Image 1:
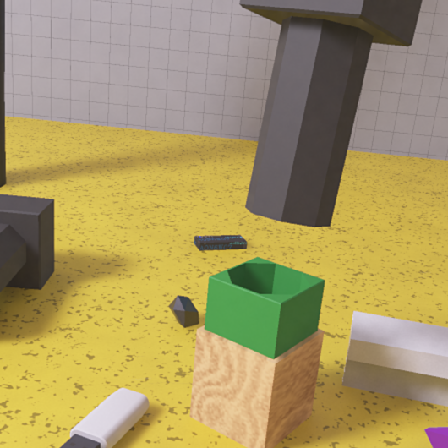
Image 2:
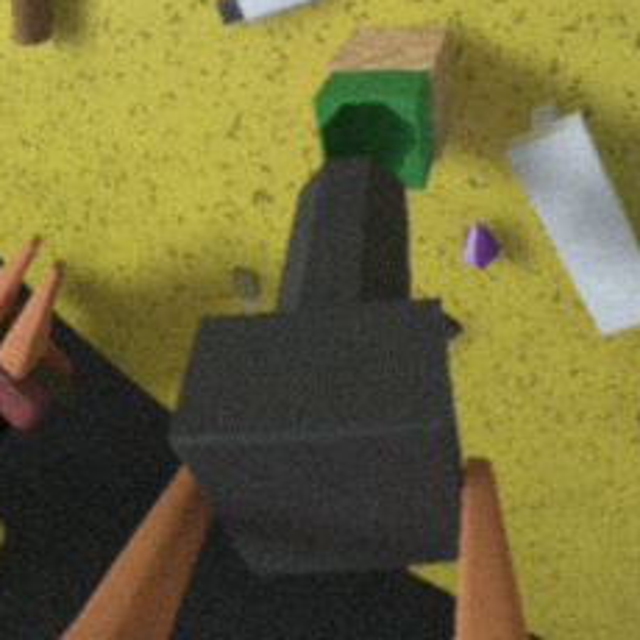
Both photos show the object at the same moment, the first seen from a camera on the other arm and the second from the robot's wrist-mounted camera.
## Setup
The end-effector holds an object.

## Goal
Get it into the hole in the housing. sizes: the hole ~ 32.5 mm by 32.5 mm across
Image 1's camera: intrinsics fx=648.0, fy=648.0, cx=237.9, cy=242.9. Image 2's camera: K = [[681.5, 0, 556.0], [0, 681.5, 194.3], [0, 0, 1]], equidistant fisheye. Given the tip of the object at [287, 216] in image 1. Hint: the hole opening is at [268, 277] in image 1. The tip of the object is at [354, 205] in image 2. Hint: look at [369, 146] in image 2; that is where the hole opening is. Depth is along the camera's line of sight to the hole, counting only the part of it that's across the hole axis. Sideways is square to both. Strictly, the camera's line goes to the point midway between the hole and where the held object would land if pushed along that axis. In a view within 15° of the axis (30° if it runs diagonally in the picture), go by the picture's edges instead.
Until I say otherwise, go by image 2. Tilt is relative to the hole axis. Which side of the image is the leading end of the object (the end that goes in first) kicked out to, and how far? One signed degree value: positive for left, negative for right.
8.9°
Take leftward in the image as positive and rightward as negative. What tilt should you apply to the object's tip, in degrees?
-8.9°
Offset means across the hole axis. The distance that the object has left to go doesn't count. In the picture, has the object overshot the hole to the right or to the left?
It has overshot to the right.
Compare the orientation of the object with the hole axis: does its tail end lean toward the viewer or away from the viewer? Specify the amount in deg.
toward, 5.2 degrees
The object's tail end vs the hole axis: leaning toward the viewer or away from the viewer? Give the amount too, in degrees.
toward, 5.2 degrees
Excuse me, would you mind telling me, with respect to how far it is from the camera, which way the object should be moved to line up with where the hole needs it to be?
Nearer the camera
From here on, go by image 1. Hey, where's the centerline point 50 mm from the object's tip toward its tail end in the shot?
[314, 89]
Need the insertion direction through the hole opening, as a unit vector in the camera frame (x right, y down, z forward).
[-0.10, 0.94, 0.34]
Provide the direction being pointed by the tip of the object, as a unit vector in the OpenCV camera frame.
[-0.19, 0.96, 0.19]
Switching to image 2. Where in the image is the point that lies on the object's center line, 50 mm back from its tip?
[345, 317]
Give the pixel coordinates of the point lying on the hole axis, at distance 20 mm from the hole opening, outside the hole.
[355, 178]
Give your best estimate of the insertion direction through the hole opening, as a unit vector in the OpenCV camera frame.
[-0.01, -0.54, 0.84]
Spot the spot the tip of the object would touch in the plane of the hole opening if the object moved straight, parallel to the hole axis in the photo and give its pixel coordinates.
[373, 159]
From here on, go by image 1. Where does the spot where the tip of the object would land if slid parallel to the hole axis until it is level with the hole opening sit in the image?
[279, 280]
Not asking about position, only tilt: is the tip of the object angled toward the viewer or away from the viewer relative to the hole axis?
toward
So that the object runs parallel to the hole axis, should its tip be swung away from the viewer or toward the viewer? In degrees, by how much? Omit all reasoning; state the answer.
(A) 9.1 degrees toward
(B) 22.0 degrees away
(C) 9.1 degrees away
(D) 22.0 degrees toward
C
